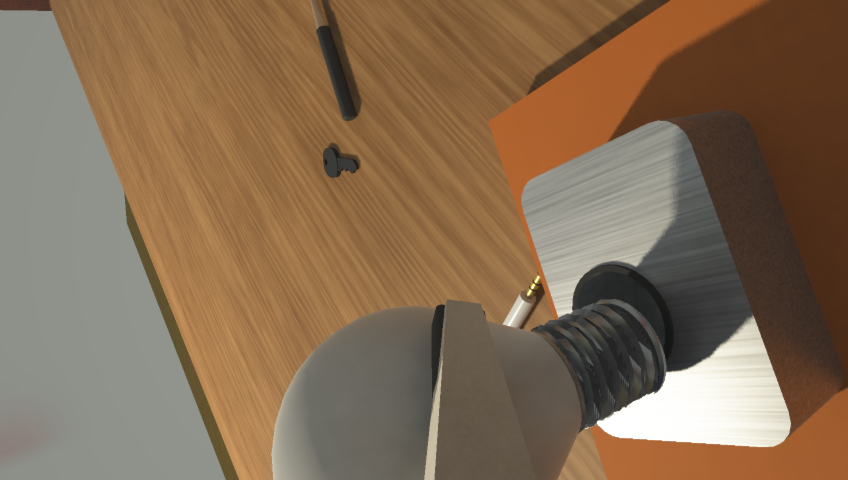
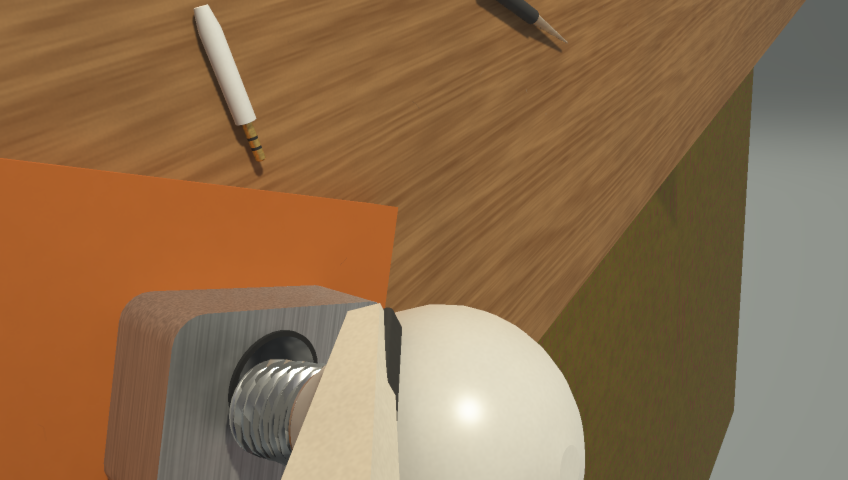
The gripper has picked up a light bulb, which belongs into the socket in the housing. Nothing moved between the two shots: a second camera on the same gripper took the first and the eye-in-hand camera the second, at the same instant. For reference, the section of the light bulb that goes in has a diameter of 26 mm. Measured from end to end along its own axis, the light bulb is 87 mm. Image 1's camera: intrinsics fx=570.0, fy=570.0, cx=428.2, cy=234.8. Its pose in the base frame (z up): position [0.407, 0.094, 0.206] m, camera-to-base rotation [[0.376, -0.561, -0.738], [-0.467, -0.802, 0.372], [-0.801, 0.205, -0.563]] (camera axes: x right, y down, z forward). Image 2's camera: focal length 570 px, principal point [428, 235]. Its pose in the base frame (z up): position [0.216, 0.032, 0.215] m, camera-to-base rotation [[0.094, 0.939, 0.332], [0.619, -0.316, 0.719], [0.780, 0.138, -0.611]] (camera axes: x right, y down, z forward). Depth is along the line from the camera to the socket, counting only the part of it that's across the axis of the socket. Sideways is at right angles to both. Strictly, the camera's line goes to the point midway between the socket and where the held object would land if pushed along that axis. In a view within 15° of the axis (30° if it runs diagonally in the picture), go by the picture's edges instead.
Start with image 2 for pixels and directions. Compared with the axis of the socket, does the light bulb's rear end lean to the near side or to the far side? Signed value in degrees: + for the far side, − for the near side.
-7
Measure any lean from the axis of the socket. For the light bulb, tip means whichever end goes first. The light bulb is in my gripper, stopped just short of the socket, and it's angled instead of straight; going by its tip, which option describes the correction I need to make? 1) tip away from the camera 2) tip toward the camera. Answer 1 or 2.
2
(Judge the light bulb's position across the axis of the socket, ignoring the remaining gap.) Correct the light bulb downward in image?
No
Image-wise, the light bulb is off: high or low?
Low
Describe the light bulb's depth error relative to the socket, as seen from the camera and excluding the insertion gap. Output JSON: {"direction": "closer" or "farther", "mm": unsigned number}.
{"direction": "closer", "mm": 2.7}
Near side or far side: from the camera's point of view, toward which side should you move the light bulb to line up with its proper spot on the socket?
Far side
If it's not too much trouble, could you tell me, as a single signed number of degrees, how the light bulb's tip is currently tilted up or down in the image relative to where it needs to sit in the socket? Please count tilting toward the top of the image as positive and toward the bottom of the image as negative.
-9°
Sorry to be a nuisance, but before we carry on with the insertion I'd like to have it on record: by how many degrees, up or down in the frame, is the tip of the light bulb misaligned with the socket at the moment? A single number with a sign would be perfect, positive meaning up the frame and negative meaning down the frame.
-9°
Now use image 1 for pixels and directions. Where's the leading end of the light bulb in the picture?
[627, 346]
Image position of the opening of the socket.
[617, 321]
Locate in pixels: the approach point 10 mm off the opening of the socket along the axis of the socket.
[593, 332]
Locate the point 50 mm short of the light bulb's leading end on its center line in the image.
[452, 426]
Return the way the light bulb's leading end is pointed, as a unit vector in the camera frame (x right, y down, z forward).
[0.88, -0.26, 0.39]
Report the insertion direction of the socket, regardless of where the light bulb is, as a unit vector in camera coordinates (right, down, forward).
[0.80, -0.20, 0.56]
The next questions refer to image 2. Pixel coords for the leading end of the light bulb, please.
[269, 406]
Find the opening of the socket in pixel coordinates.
[277, 382]
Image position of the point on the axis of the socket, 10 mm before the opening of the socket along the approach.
[300, 393]
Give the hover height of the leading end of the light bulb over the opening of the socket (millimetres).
4.6 mm
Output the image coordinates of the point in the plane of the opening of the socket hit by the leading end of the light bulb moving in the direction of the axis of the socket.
[258, 401]
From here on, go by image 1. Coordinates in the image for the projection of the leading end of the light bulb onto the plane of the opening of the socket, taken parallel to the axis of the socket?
[638, 340]
